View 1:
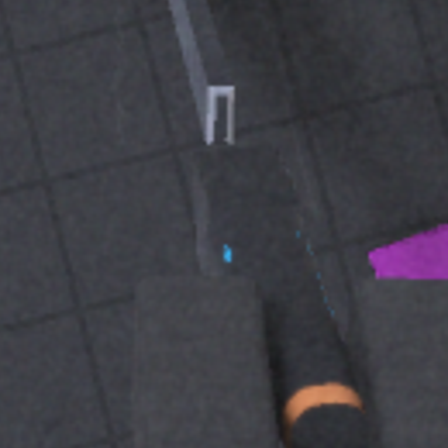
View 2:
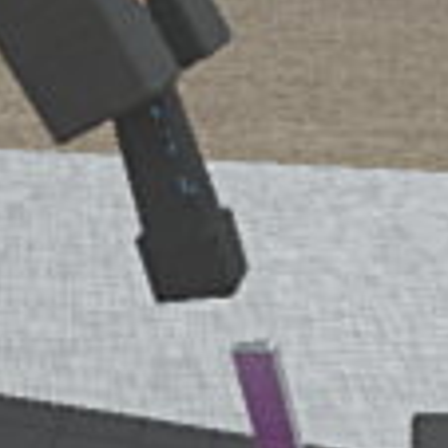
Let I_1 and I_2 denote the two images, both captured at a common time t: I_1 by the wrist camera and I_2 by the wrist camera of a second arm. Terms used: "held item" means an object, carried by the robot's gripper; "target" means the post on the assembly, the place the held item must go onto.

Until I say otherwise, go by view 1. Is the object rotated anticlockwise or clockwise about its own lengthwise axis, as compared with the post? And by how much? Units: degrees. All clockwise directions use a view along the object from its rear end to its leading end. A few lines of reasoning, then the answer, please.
Across its leading end, its midline runs from (194, 207) to (278, 199)
Matched to the post, that would run from (194, 204) to (278, 202)
So it's rolled about 4° anticlockwise
Final answer: anticlockwise, 4 deg
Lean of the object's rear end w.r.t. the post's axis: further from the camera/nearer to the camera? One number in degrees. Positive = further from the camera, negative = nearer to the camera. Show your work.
If it were straight, the object would be seen about 26° from end-on
It's seen about 27° from end-on
Its rear end leans 27 - 26 = 1° further from the camera, so its leading end points nearer to the camera
Final answer: 1
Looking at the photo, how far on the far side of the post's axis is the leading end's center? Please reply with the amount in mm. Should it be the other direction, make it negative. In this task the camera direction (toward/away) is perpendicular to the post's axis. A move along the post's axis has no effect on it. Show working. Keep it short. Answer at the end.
View 1: leading end at (236, 203), post at (220, 117)
View 2: leading end at (203, 287), post at (252, 343)
Let g be the gap along the axis, d the offset away from view 1's camera, and s the offset to the right in view 1
s ≈ -0.7 mm
In view 1 it looks 7.1 mm out along the axis: 0.4 g + 0.92 d = 7.1
In view 2 it looks 8.0 mm out along the axis: 0.89 g + 0.09 d - 0.45 s = 8.0
Solving: g = 8.2 mm, d = 4.1 mm
Final answer: 4.1
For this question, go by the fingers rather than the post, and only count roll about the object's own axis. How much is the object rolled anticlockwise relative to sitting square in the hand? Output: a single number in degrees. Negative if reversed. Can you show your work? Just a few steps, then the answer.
Across its leading end, its midline runs from (194, 207) to (278, 199)
Square in the fingers, that would run from (194, 204) to (278, 202)
So it's rolled about 4° anticlockwise
Final answer: 4
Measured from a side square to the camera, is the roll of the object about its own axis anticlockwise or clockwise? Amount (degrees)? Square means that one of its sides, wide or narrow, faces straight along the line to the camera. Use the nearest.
clockwise, 17 deg
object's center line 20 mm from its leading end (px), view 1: (282, 322)
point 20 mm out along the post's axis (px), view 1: (250, 219)
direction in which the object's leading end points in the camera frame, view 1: [0.01, -0.35, 0.94]
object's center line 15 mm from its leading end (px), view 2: (167, 174)
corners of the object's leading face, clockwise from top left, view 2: (173, 276), (250, 268), (235, 298), (154, 305)
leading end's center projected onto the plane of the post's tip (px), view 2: (220, 346)
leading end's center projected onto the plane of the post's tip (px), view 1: (225, 162)
